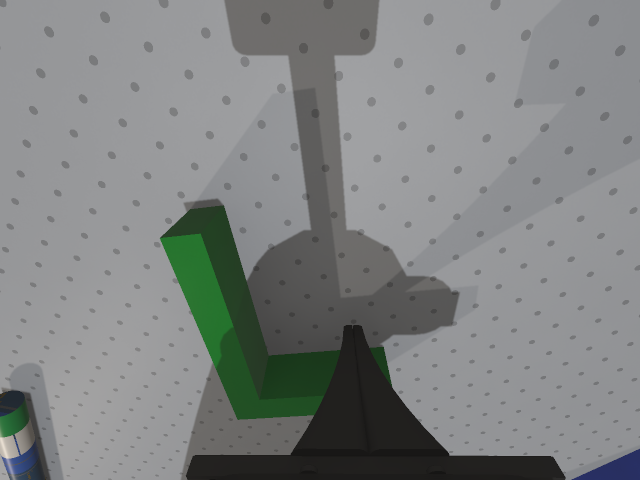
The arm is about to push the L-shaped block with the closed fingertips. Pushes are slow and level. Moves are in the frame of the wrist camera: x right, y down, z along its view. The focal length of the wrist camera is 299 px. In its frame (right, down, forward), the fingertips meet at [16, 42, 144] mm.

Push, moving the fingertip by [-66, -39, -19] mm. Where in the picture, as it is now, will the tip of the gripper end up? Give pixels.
[198, 247]

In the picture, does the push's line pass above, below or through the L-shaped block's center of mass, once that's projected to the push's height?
Above it

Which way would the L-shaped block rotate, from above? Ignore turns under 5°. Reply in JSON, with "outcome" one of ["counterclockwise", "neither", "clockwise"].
{"outcome": "counterclockwise"}
